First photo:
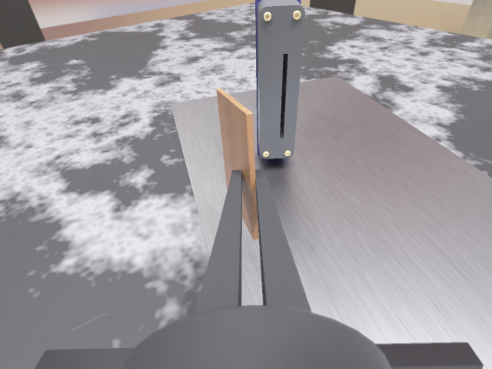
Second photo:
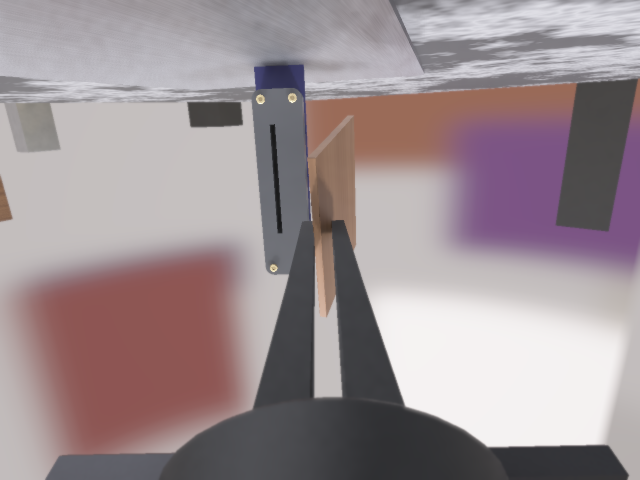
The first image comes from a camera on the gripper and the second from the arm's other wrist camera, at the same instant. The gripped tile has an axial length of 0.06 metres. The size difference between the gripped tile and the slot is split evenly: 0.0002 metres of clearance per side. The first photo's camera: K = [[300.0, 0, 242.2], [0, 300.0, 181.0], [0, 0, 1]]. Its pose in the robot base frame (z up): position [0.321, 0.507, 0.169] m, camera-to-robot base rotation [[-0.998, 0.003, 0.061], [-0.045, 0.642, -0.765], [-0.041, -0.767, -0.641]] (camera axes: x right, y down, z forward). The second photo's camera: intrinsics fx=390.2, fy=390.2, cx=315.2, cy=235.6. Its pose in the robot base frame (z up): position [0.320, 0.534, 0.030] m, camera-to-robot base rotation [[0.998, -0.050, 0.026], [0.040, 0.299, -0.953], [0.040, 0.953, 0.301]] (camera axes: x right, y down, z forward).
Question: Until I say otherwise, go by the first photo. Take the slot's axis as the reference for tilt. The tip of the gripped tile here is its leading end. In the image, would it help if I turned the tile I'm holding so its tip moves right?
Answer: Yes

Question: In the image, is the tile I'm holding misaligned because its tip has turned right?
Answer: No

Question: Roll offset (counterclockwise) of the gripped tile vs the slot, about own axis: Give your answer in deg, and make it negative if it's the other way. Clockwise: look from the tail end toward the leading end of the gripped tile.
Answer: 0

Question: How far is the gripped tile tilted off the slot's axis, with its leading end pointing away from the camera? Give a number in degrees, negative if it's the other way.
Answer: 11
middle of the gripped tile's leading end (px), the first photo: [224, 142]
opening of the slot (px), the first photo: [283, 100]
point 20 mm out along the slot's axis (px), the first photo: [286, 112]
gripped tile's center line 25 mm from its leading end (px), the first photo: [234, 156]
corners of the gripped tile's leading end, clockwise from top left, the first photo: [216, 89], [221, 88], [230, 187], [226, 188]
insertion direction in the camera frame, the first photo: [0.00, -0.64, 0.77]
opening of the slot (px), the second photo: [276, 181]
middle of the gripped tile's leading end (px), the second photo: [352, 185]
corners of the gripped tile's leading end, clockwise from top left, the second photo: [347, 115], [354, 115], [356, 244], [351, 243]
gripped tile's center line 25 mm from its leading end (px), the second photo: [340, 206]
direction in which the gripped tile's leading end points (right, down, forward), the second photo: [0.29, -0.48, 0.83]
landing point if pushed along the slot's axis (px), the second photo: [346, 171]
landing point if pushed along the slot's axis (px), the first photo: [226, 108]

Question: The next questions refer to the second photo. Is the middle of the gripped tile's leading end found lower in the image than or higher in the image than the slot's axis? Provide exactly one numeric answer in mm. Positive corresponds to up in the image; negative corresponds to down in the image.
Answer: 6.3

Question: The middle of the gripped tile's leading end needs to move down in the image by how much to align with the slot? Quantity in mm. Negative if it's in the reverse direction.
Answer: 6.3
